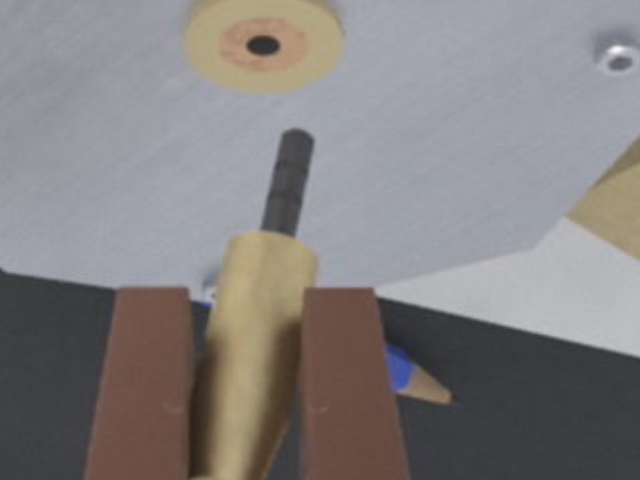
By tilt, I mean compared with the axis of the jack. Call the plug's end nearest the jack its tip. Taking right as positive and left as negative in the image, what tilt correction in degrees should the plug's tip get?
-12°

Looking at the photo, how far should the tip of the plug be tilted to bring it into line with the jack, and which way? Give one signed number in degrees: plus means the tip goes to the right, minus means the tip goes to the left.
-12°

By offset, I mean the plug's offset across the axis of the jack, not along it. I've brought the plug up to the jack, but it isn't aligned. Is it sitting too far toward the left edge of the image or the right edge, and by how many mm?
The right edge, 3.4 mm

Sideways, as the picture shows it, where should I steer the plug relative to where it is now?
Further left

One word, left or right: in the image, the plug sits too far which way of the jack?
right
